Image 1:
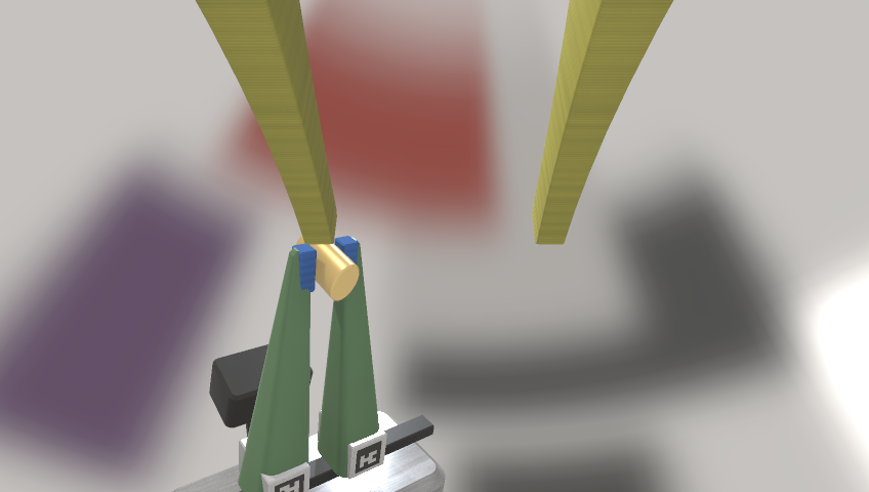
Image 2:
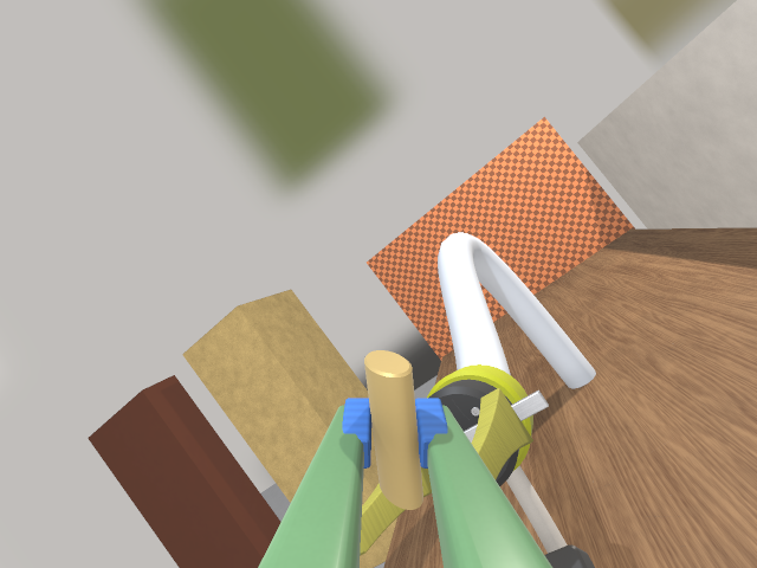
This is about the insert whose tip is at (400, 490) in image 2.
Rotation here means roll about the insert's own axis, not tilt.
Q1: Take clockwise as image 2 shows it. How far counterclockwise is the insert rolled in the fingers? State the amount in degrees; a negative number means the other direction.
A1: 30
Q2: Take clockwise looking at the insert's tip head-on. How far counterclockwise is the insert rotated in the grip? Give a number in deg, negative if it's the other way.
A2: -30
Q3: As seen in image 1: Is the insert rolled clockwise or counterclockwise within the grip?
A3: Clockwise
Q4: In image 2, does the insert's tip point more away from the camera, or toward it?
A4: Away
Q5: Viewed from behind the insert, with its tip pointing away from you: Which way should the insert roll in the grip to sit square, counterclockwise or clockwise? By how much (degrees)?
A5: 30 degrees clockwise
